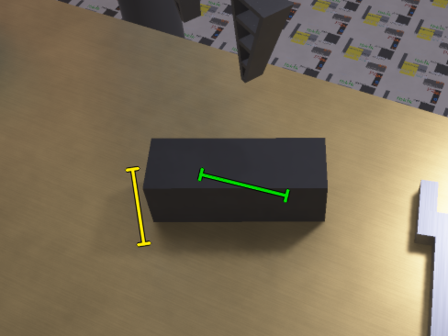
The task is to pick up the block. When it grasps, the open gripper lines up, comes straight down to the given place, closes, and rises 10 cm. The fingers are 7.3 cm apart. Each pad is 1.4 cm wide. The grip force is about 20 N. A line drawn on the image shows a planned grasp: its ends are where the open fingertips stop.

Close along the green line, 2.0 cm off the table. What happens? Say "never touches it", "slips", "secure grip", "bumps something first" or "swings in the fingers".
bumps something first
